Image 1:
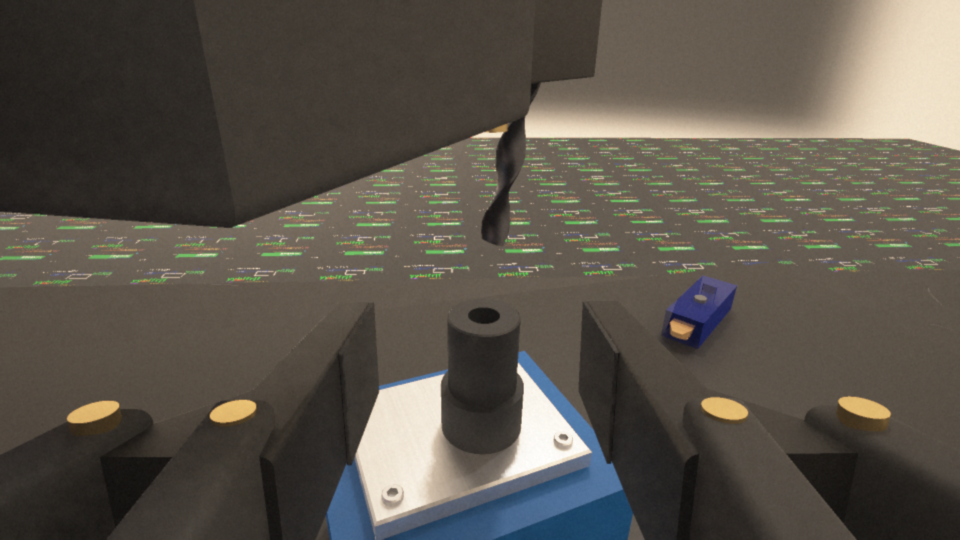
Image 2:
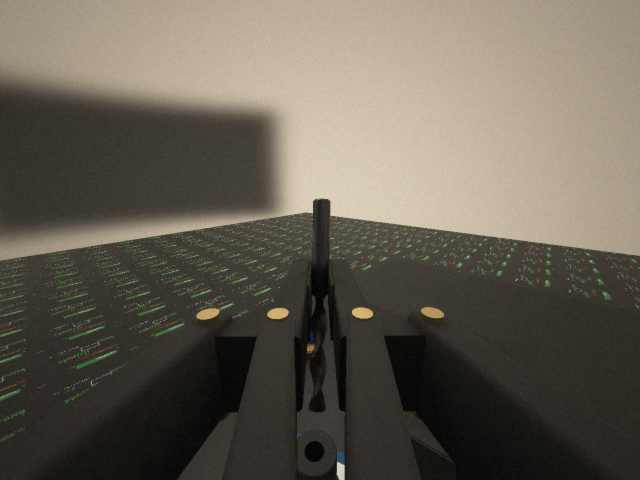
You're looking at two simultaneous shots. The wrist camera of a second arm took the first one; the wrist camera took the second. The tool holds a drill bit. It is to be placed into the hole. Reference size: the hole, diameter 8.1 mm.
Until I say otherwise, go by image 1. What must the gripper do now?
Swing the drill bit's upper end 10° left and 9° to the near side, pivoting on its leading end. Move the drill bit 0.1 cm left. Then guide it straight in.
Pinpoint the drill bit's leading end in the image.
(492, 241)
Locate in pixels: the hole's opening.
(484, 315)
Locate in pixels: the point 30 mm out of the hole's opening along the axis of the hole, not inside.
(486, 199)
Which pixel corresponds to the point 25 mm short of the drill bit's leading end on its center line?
(515, 132)
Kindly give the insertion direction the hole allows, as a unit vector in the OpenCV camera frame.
[-0.02, 0.91, 0.42]
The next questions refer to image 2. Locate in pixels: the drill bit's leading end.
(316, 409)
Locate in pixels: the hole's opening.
(314, 451)
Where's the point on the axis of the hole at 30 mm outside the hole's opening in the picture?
(313, 389)
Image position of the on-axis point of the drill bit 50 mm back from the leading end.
(319, 280)
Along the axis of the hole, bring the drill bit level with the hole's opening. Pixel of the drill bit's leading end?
(317, 448)
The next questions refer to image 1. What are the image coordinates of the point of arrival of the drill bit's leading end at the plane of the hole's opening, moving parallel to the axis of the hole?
(489, 315)
